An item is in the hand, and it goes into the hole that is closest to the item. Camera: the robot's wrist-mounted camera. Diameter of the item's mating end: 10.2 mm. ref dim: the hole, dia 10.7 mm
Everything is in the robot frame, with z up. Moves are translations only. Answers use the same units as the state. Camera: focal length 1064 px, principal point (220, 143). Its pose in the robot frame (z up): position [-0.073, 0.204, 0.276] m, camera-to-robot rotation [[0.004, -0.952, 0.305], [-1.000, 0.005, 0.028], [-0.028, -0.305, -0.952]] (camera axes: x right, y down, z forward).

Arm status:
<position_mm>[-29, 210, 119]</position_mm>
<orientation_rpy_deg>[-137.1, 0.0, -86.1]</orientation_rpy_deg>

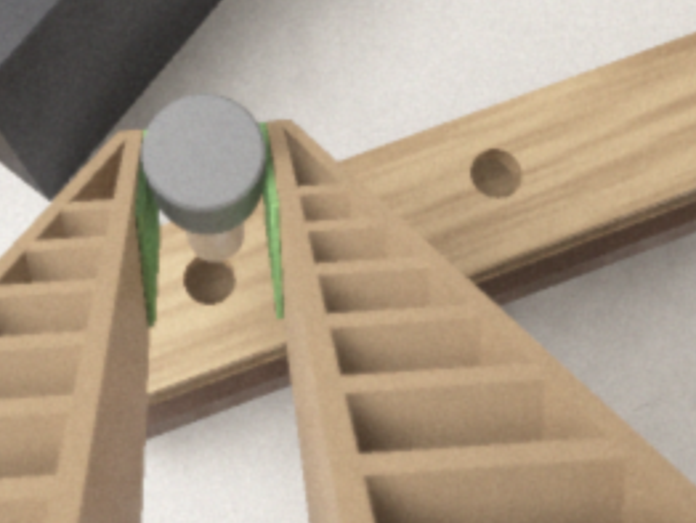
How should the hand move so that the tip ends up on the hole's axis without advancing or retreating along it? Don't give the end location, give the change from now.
[-3, 2, 0]

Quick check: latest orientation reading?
[-137.1, 0.0, -86.1]
